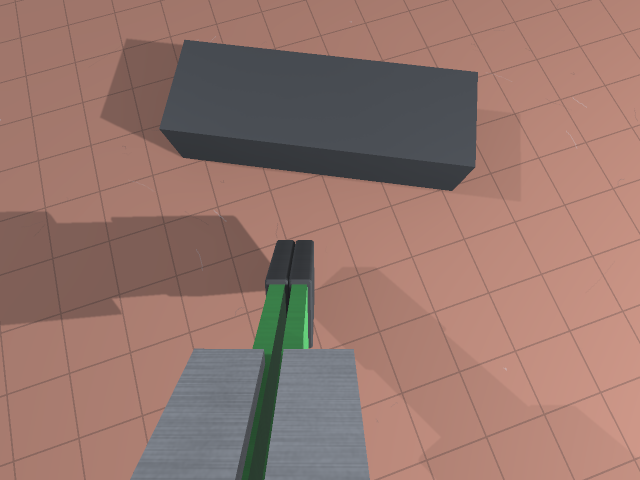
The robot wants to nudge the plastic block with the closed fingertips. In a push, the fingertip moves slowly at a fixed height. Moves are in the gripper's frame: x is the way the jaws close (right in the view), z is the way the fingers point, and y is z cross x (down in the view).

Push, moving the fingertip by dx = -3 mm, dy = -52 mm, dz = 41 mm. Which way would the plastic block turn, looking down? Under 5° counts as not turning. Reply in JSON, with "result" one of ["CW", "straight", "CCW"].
{"result": "CW"}

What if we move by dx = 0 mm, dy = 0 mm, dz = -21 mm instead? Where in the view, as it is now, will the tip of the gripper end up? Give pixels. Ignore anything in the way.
(291, 300)

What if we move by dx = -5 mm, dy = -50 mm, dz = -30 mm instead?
(260, 153)
